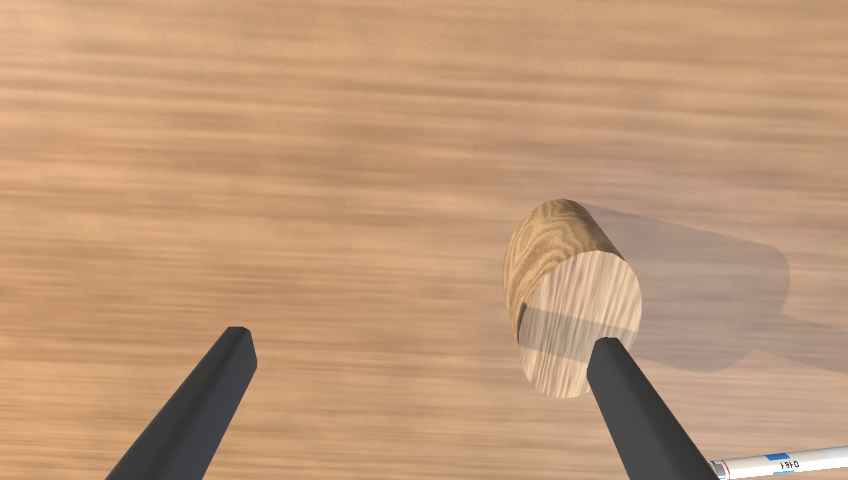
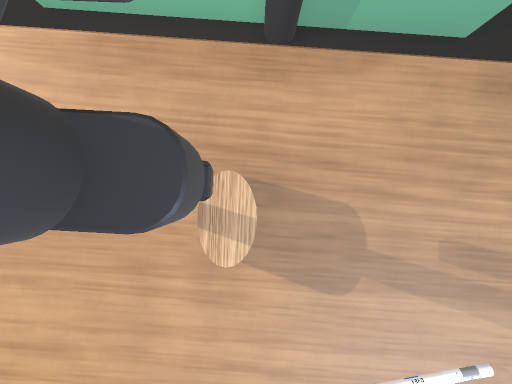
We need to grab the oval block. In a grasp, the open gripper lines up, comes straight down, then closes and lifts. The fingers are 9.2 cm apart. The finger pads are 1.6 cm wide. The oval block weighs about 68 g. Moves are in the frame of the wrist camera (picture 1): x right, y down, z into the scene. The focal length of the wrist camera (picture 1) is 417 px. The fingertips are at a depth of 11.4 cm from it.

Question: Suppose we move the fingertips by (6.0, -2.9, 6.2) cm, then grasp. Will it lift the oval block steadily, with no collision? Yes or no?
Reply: Yes

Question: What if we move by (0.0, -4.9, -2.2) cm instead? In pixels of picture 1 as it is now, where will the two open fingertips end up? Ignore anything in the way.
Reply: (212, 149) and (631, 161)

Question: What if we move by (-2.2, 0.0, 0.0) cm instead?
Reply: (174, 347) and (510, 356)

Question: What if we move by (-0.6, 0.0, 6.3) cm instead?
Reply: (300, 308) and (517, 315)

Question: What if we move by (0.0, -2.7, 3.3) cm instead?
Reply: (292, 247) and (552, 255)

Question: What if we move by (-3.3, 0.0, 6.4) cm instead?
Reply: (237, 308) and (453, 314)

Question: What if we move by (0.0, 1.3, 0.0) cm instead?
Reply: (254, 394) and (590, 404)
